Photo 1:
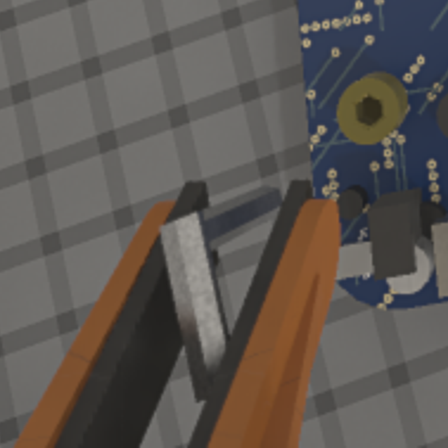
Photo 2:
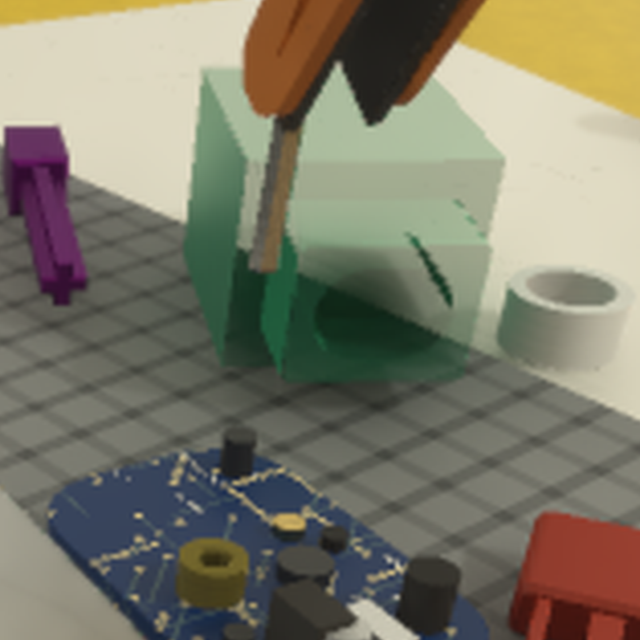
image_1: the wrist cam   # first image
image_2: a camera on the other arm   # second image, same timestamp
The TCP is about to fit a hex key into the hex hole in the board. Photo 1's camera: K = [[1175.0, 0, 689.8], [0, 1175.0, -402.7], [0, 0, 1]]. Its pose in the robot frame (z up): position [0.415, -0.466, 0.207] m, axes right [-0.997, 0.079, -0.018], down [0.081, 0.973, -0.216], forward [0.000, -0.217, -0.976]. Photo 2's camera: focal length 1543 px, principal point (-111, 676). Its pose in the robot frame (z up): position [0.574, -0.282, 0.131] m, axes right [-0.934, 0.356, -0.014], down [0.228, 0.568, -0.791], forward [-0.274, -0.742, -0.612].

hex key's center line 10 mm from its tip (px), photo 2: (278, 183)
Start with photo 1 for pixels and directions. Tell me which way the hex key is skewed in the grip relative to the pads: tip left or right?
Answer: left
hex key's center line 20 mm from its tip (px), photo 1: (227, 220)
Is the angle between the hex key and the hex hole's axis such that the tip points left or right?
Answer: left
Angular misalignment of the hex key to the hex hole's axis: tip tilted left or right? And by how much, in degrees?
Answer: 8° left
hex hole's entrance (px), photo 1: (367, 111)
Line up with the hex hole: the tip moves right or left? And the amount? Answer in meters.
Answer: 0.0002 m left
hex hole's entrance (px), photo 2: (214, 556)
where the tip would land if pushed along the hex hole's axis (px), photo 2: (221, 563)
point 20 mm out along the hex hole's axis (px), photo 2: (232, 426)
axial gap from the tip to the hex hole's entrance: 0.0418 m
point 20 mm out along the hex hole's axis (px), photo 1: (326, 142)
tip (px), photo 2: (262, 270)
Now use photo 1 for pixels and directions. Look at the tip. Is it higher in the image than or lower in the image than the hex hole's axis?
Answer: lower
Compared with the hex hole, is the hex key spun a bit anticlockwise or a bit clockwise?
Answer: anticlockwise
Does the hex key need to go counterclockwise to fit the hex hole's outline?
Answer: No
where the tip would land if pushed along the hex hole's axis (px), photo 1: (368, 123)
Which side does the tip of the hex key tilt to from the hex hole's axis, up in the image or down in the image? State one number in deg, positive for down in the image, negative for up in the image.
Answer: 10
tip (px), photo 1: (268, 201)
